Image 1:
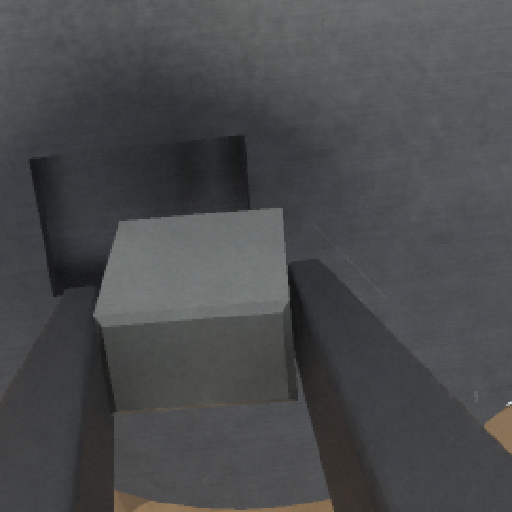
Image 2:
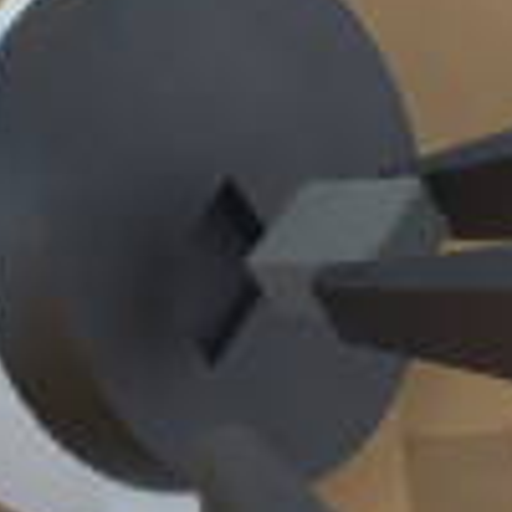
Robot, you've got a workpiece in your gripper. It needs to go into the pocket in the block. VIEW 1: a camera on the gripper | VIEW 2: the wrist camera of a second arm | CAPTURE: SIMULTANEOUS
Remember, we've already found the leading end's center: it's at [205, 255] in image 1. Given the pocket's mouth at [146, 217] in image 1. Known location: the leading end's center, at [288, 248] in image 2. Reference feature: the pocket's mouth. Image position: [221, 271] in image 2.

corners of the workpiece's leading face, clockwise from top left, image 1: [128, 224], [274, 212], [281, 285], [139, 297]
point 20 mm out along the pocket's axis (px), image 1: [148, 280]
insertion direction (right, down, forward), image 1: [-0.08, -0.41, 0.91]
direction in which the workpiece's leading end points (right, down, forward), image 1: [0.02, -0.43, 0.90]
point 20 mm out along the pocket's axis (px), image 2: [312, 261]
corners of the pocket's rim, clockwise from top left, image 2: [229, 174], [286, 259], [213, 370], [151, 284]
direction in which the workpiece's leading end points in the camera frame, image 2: [-0.60, -0.08, 0.79]
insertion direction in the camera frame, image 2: [-0.65, -0.01, 0.76]
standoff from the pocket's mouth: 9 mm
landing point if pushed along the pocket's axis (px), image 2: [247, 253]
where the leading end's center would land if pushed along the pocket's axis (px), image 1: [201, 227]
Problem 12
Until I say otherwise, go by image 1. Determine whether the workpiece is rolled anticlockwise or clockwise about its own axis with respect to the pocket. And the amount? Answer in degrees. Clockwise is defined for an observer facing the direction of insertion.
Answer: 0 degrees
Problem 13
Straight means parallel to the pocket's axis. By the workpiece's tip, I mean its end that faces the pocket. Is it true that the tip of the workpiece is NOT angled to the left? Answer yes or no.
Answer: yes
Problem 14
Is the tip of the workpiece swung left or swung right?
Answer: It's swung right.
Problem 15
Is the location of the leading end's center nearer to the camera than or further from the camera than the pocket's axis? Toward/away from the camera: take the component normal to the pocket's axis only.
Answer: further
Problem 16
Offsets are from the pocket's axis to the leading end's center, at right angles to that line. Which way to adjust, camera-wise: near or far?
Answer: Near.
